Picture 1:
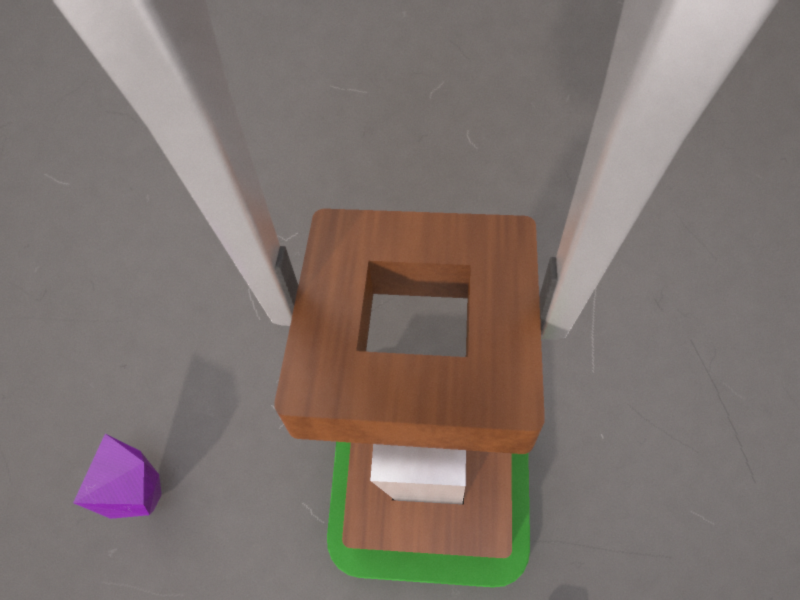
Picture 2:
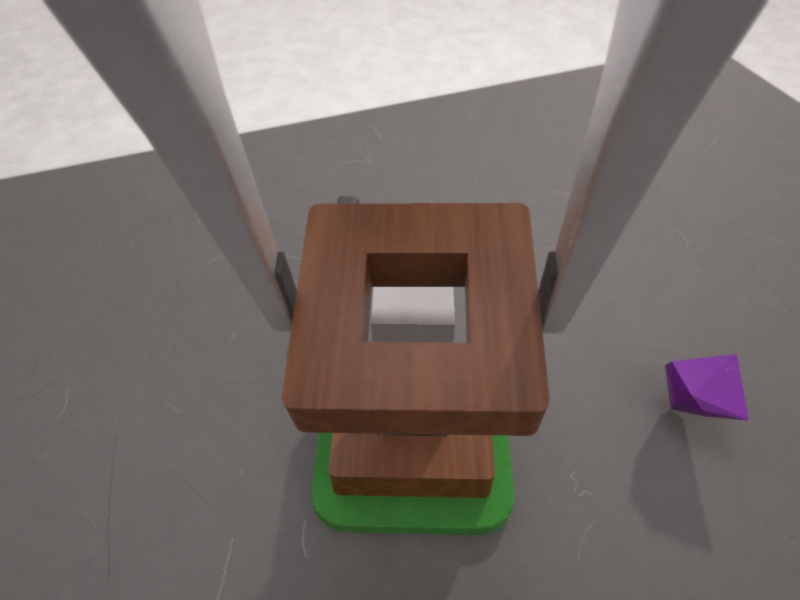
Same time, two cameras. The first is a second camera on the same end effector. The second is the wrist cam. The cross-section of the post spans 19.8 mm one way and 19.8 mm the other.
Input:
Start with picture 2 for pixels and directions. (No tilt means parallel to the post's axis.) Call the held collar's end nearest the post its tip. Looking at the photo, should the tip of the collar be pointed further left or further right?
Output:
It should be pointed further left.

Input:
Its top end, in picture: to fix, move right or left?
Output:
right

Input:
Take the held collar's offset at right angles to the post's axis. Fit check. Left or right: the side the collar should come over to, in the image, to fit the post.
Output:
Left

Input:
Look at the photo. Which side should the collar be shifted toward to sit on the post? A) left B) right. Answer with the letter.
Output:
A

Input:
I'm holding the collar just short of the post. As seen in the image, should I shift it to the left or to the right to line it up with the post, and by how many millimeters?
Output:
To the left, 1.0 mm

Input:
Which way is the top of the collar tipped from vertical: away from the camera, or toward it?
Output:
toward

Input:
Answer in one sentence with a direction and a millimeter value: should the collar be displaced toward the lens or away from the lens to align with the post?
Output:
It should be displaced 18.8 mm away from the lens.

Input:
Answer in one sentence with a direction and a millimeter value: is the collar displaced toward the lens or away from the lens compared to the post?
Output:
It is displaced 18.8 mm toward the lens.

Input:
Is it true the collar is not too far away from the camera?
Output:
Yes
